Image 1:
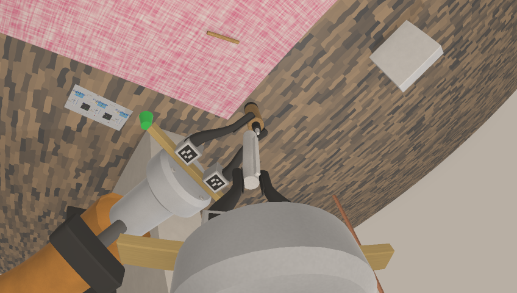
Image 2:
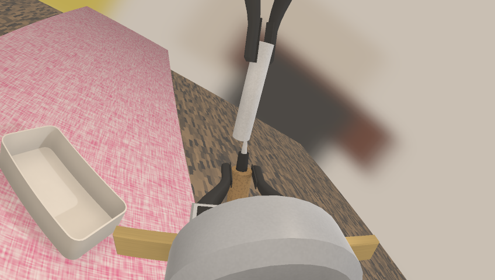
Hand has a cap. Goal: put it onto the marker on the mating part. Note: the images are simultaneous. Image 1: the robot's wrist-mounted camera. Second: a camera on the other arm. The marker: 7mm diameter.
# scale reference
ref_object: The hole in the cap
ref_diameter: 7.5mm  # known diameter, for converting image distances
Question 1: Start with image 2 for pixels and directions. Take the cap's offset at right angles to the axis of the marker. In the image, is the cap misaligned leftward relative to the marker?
Yes
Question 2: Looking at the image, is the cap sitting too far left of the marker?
Yes
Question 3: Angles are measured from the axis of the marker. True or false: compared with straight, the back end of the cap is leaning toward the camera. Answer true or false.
true
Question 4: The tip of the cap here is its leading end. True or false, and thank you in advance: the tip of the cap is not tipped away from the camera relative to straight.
False
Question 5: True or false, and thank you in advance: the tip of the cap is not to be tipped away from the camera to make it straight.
True
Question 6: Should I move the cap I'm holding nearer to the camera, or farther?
I should move it farther.
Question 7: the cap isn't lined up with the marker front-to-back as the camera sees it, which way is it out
forward, toward the camera
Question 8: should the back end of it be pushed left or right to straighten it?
left
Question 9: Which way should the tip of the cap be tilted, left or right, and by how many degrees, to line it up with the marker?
Right, 5.6 degrees
